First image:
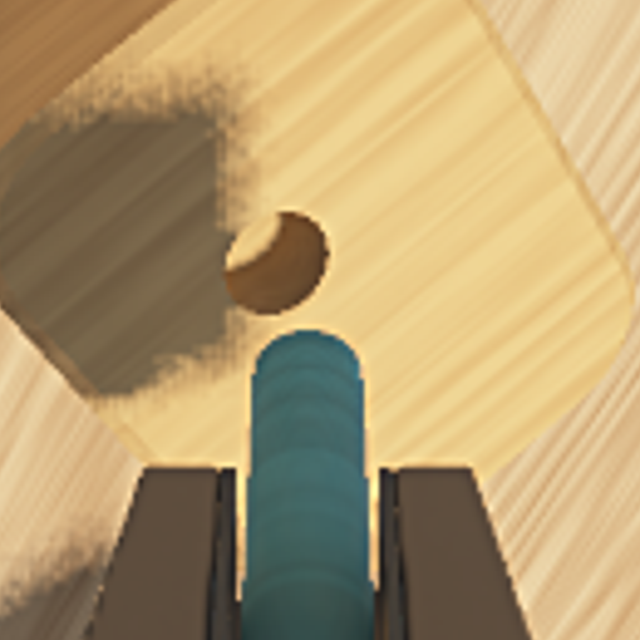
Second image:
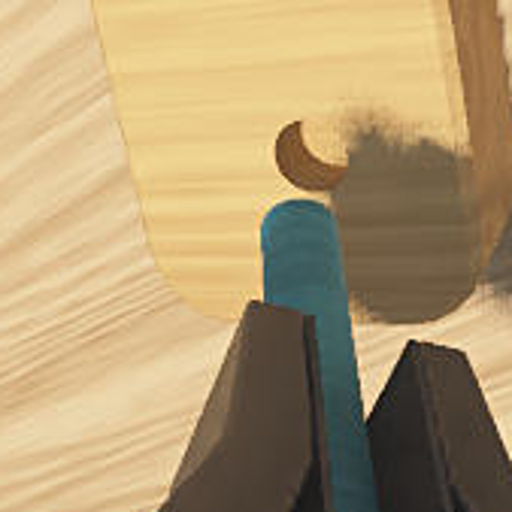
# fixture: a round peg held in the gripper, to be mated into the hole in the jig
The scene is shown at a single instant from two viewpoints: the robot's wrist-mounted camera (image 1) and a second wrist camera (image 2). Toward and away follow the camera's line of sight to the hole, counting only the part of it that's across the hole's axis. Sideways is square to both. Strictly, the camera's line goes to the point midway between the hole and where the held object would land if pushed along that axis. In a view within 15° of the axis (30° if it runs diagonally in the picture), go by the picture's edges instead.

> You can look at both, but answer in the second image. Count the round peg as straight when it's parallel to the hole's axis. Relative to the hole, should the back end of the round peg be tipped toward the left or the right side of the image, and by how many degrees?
Toward the left side, 24 degrees
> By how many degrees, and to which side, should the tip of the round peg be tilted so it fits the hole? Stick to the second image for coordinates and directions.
24° to the right
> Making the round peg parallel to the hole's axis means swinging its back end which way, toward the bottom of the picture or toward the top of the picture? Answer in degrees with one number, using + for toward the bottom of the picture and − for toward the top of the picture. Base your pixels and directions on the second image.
-7
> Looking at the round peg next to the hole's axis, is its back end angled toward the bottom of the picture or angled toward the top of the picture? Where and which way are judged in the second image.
down
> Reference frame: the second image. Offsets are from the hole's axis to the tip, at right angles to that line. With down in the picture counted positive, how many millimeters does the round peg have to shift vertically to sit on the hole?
-1.2 mm
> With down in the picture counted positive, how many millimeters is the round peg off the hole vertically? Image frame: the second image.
1.2 mm
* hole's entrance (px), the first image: (277,264)
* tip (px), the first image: (307,376)
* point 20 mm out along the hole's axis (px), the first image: (390,378)
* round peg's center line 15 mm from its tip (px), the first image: (307,498)
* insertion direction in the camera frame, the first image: [-0.42, -0.44, 0.79]
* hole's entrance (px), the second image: (310,156)
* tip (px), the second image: (298,230)
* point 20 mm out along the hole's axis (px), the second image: (243,225)
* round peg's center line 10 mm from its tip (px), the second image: (304,287)
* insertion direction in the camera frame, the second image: [0.40, -0.35, 0.85]
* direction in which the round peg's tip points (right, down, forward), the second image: [0.00, -0.48, 0.88]
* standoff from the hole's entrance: 16.5 mm
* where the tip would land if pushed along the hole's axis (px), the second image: (348,172)
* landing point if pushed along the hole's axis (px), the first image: (220,281)
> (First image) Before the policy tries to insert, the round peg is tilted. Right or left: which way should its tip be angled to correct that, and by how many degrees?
Left, 21 degrees
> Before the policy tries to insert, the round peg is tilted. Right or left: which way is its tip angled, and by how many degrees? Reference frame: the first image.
Right, 21 degrees
